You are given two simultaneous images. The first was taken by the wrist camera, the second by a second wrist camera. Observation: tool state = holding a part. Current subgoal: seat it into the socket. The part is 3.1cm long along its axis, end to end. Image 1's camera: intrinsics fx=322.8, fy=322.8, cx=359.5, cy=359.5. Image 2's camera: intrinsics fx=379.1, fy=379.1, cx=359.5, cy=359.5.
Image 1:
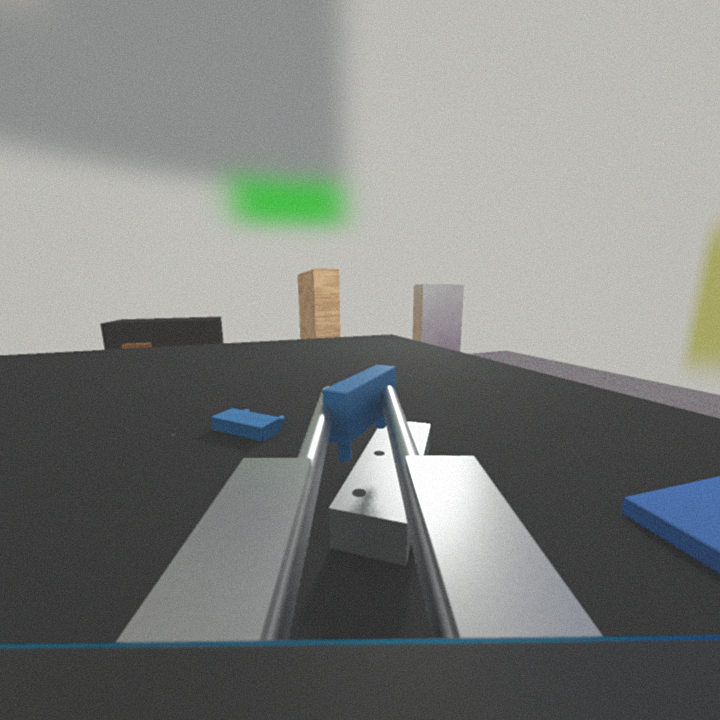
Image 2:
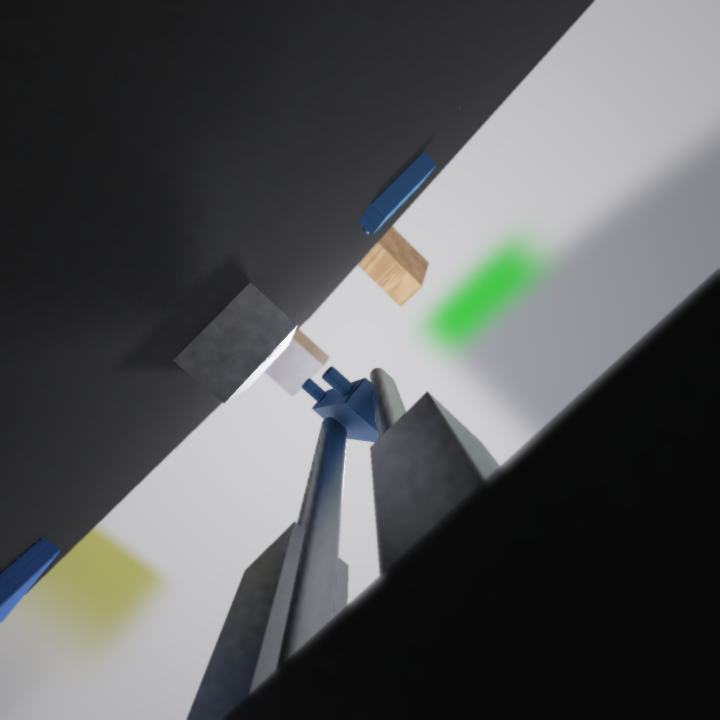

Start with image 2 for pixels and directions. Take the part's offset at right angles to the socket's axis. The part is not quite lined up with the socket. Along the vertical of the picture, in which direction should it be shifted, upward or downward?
Downward
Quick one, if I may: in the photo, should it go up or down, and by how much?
Down, 2 mm
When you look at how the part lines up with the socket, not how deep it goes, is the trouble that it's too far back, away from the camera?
No
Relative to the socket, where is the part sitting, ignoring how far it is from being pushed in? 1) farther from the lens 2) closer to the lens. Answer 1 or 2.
2
